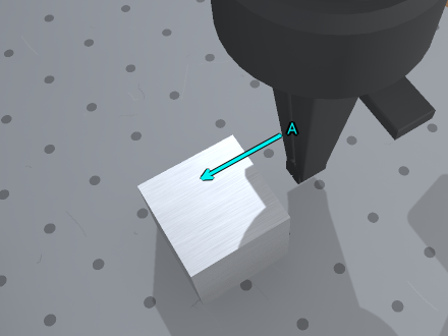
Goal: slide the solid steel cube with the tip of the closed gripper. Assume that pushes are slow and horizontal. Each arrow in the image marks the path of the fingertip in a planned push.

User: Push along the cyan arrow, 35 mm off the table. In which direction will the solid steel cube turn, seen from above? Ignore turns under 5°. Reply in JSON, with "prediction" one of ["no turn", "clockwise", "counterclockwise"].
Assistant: {"prediction": "counterclockwise"}

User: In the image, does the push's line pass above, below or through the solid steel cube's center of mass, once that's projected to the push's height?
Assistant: Above it

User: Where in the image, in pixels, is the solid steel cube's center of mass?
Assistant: [217, 222]

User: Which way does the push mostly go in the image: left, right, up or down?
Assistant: left

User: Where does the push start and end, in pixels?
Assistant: From [280, 135] to [202, 178]
